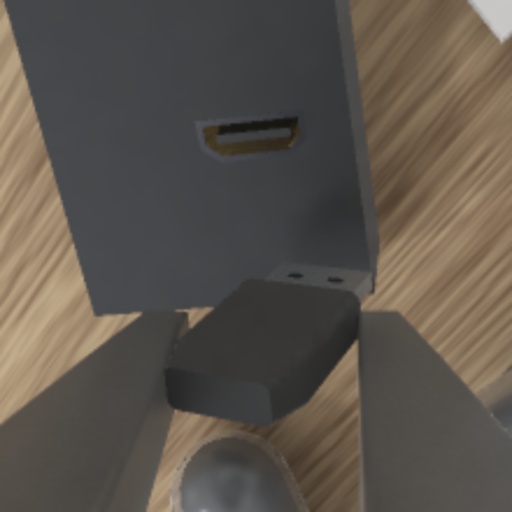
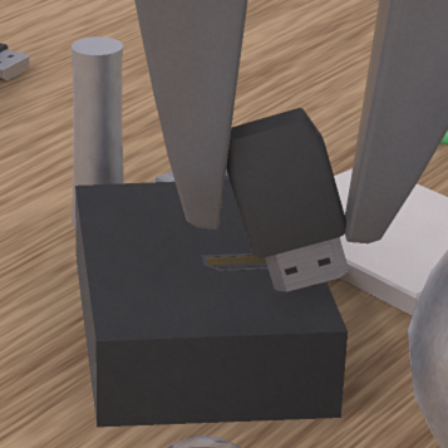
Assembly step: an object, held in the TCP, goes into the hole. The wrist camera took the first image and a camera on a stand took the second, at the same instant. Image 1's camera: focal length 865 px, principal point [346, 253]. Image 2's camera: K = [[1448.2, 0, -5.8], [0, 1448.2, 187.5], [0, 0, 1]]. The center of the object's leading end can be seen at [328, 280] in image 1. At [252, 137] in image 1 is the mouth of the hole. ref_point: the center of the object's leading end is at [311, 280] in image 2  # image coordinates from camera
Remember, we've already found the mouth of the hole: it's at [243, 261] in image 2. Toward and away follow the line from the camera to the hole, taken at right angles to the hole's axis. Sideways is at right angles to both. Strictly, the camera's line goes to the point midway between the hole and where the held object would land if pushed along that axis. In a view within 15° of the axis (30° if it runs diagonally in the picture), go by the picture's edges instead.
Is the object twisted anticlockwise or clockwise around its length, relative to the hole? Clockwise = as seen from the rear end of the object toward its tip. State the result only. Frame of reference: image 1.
clockwise
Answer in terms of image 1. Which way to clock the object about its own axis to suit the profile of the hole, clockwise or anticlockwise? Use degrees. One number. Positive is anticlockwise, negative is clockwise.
4.0
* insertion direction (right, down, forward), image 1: [0.08, -0.42, 0.90]
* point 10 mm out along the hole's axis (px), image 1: [239, 159]
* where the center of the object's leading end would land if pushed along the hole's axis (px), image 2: [309, 313]
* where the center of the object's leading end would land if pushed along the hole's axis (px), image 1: [332, 258]
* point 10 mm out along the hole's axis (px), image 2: [245, 217]
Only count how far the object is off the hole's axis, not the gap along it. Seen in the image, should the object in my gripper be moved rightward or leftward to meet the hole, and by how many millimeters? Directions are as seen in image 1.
Leftward, 17.7 mm
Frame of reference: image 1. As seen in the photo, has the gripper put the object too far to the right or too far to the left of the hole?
It has put it too far to the right.
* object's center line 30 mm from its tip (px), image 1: [228, 384]
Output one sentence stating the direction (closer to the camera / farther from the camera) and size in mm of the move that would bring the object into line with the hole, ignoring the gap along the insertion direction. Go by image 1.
Move it 14.0 mm closer to the camera.
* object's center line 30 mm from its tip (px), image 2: [270, 138]
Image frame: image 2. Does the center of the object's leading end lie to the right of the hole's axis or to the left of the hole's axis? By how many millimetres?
right, 13.1 mm
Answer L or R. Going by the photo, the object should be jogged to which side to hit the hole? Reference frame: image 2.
L
